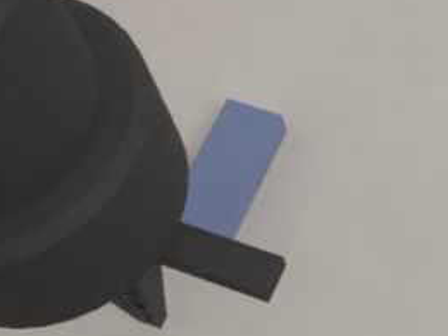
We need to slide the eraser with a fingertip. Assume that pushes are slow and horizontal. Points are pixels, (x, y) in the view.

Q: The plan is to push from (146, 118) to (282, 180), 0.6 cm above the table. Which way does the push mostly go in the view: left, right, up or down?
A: right

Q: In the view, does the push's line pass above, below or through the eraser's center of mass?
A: Above it

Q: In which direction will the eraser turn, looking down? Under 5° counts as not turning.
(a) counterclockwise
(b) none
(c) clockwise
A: c
